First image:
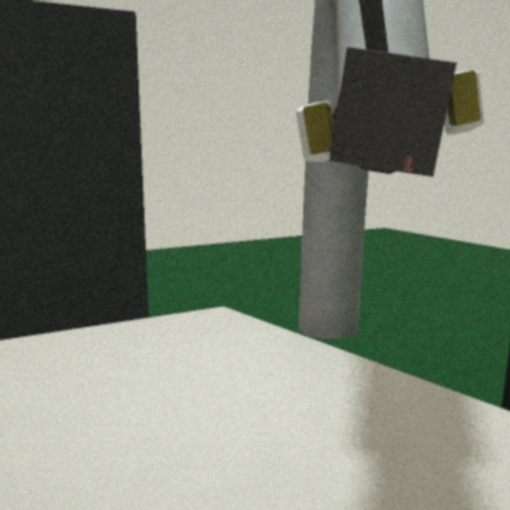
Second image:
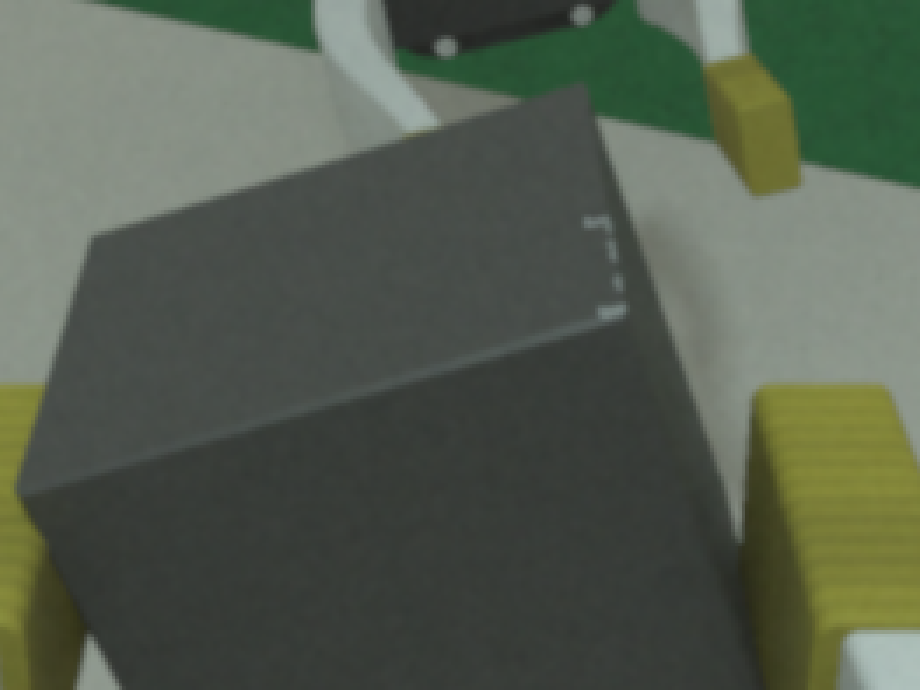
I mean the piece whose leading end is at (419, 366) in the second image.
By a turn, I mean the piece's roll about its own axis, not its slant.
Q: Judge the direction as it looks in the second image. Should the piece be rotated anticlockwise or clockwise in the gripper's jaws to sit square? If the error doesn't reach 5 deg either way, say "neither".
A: Clockwise
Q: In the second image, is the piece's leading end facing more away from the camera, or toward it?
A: Away
